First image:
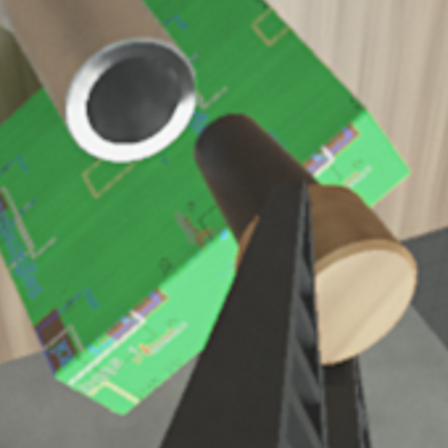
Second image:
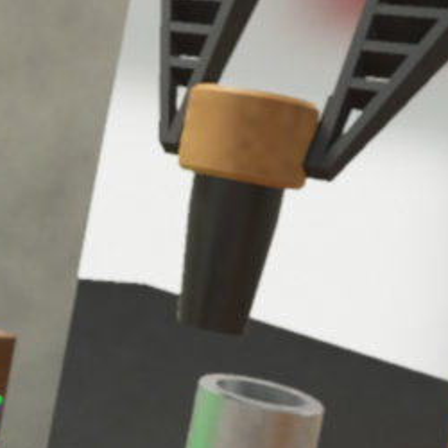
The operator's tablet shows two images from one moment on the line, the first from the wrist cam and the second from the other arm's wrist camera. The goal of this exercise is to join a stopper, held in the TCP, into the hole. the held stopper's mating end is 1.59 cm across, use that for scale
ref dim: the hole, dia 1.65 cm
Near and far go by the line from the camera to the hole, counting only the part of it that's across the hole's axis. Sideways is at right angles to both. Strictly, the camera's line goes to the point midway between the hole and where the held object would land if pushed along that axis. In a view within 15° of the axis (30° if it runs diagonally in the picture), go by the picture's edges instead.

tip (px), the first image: (227, 145)
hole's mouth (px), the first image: (133, 102)
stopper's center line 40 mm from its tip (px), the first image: (346, 305)
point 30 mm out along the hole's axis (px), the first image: (208, 213)
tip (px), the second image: (211, 326)
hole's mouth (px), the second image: (261, 392)
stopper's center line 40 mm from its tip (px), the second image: (255, 100)
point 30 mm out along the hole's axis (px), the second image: (293, 228)
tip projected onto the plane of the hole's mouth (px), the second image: (199, 385)
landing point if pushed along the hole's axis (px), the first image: (201, 110)
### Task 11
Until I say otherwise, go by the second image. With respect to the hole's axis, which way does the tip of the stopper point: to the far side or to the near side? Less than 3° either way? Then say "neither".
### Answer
neither
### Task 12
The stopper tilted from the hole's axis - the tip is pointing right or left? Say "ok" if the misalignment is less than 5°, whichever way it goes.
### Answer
ok
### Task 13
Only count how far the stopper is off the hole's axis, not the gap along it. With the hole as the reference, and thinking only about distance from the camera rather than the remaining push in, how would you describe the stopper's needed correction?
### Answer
Further from the camera
